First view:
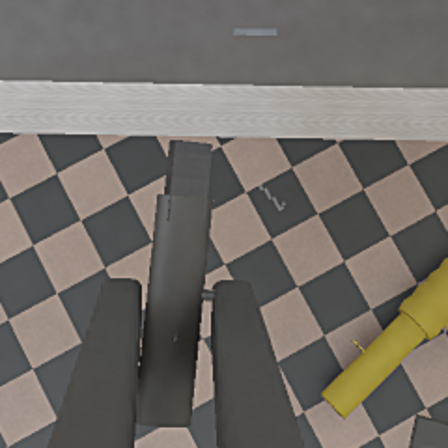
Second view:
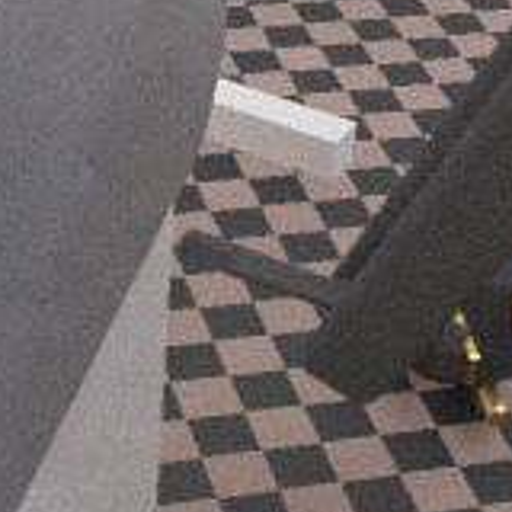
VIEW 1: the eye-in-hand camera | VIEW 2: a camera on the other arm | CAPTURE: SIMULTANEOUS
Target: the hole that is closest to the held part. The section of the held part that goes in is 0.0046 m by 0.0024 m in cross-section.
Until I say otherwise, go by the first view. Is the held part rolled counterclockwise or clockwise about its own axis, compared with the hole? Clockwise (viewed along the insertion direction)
clockwise
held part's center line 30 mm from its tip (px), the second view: (440, 333)
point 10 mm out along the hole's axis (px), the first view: (255, 114)
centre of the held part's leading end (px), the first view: (191, 141)
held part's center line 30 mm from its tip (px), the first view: (164, 398)
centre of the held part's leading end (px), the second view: (183, 241)
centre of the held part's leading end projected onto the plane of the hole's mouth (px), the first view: (192, 35)
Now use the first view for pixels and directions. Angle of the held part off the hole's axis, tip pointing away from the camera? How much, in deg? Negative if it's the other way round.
-7
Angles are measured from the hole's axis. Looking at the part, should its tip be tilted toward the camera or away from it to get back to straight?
away
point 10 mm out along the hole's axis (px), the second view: (174, 185)
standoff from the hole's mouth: 13.1 mm
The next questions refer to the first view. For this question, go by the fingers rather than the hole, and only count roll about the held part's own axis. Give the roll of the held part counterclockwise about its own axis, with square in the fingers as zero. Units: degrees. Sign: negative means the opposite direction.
-18
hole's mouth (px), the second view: (89, 170)
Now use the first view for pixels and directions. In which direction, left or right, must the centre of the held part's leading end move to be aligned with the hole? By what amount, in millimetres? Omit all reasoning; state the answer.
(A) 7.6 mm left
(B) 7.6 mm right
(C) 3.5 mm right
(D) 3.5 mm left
B
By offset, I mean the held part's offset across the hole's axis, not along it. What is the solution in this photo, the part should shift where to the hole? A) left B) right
B
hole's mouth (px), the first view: (256, 32)
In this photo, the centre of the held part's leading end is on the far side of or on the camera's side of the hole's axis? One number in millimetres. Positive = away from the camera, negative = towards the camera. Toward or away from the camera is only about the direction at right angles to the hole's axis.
+1.8
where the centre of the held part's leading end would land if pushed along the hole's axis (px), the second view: (69, 220)
